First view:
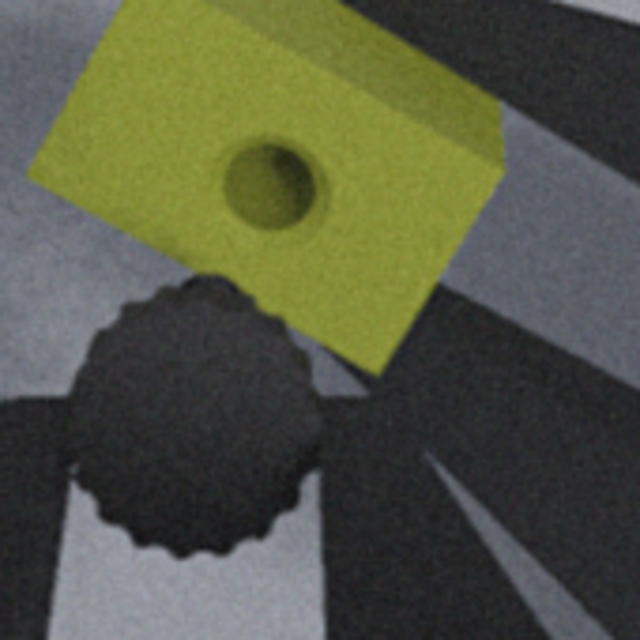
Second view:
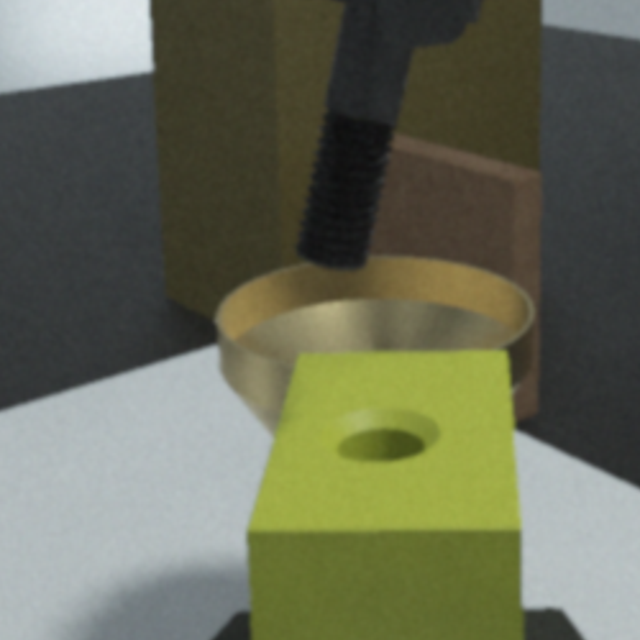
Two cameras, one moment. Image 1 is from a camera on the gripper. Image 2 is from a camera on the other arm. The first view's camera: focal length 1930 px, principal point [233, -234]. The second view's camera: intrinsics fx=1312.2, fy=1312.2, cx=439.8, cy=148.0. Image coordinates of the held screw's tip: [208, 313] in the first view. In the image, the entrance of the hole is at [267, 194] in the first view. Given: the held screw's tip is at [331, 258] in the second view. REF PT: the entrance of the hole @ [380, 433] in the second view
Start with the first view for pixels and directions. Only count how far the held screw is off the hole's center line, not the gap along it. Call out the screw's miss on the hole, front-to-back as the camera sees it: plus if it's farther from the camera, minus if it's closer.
+3.1 mm

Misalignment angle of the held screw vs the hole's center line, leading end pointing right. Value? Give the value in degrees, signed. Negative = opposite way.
-2

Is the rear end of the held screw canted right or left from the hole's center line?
right

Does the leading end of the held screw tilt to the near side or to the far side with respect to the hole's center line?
far side
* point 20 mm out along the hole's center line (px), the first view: [238, 318]
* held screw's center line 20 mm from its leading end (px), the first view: [196, 402]
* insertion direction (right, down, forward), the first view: [0.11, -0.19, 0.98]
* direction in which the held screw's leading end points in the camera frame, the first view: [0.02, 0.02, 1.00]
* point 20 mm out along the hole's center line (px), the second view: [372, 194]
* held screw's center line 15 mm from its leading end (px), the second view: [369, 73]
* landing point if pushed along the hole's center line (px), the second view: [337, 428]
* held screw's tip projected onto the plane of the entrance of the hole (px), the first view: [232, 224]
